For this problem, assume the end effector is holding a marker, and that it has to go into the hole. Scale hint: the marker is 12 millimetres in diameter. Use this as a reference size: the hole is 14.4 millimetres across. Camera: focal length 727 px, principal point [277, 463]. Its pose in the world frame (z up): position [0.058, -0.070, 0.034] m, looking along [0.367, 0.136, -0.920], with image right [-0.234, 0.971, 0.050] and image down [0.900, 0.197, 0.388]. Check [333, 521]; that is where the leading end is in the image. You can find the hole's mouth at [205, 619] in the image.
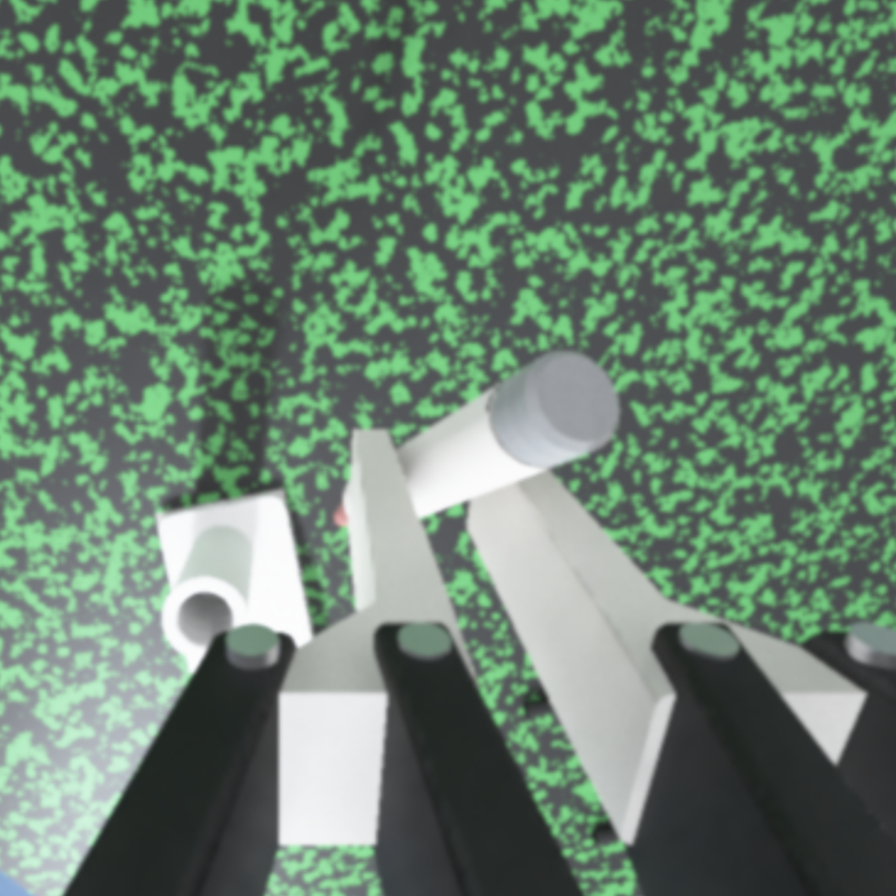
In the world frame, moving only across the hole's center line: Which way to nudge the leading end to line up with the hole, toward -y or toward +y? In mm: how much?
-y, 24 mm
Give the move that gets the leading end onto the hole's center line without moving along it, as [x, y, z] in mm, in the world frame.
[32.8, -23.8, 5.3]
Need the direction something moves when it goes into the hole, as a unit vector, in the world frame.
[0.23, 0.10, -0.97]
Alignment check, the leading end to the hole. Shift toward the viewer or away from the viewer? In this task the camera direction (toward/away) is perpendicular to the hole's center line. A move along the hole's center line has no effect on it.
Away
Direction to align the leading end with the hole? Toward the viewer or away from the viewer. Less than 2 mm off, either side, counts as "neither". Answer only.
Away
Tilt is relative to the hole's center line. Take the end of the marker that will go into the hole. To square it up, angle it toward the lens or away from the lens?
Toward the lens
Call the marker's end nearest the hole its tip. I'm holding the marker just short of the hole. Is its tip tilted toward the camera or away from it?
Away from the camera.
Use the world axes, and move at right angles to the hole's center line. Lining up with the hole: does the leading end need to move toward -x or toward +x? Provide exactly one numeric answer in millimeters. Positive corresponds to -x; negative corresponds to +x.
-33
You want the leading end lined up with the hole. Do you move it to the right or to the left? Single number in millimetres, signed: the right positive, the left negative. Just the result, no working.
-29
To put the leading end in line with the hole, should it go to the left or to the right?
Left
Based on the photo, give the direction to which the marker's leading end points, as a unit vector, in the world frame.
[0.61, -0.05, -0.79]
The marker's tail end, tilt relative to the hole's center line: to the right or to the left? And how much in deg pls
Right, 12°
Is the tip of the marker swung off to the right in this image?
No.
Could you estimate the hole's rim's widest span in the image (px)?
58 px
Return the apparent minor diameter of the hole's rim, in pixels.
55 px
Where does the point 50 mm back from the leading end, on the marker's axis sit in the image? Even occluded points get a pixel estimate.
[427, 473]
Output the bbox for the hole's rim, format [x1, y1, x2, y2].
[176, 591, 234, 646]
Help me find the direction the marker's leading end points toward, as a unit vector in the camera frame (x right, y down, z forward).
[-0.23, 0.23, 0.95]
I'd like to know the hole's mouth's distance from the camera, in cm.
18.4 cm
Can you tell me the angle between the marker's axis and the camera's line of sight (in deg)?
20°
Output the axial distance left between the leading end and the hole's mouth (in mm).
11 mm
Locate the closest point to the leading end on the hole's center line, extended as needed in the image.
[200, 635]
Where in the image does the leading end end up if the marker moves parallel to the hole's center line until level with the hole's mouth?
[329, 511]
